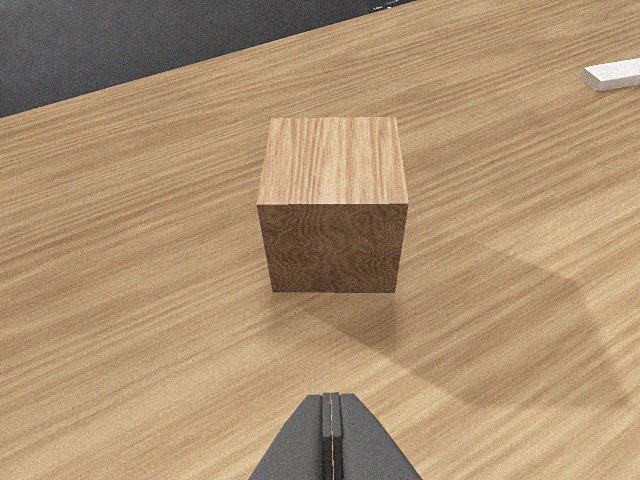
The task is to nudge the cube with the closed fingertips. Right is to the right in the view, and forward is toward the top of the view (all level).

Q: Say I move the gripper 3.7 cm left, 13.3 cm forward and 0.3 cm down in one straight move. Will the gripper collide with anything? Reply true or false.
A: true
